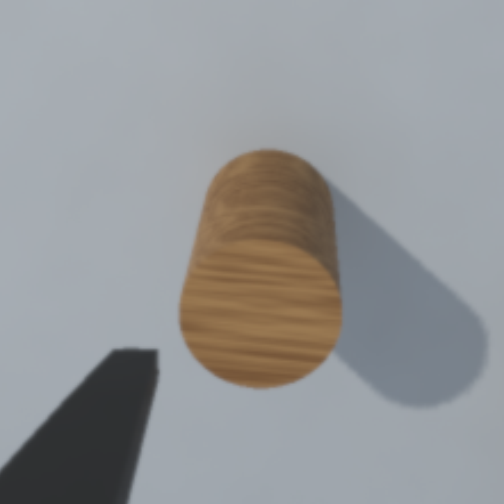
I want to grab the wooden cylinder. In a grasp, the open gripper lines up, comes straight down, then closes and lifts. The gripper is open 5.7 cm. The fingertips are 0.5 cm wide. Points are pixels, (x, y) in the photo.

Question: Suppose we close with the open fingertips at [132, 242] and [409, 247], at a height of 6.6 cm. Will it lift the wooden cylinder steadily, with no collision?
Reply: No.
